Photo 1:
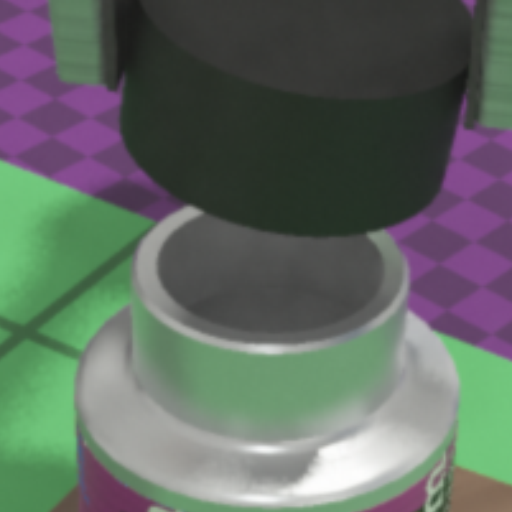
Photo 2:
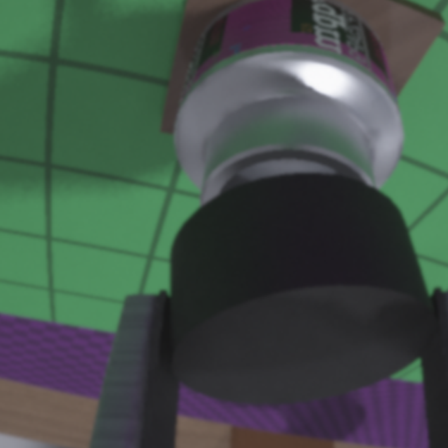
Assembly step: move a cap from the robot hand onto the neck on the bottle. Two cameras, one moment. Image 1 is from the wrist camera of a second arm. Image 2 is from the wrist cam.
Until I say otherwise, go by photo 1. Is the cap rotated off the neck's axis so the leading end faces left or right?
left
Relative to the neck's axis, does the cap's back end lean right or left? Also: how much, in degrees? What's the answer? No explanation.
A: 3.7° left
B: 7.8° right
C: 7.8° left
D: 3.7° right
B
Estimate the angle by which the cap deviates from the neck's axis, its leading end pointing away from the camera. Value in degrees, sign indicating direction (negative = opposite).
0.4
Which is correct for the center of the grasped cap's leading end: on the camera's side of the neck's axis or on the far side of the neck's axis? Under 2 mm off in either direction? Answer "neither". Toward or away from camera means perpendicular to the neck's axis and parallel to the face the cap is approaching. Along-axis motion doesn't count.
far side
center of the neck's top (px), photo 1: (270, 265)
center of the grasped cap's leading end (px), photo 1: (283, 142)
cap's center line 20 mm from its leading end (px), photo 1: (309, 6)
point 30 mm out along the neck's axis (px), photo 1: (275, 65)
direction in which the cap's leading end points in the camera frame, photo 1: [-0.19, 0.76, 0.62]
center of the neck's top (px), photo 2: (288, 211)
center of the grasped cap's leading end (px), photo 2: (290, 256)
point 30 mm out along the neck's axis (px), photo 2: (288, 344)
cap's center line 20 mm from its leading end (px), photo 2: (306, 358)
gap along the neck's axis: 15.4 mm
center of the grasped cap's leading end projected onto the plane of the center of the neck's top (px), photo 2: (290, 193)
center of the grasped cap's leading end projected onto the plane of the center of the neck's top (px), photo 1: (281, 241)
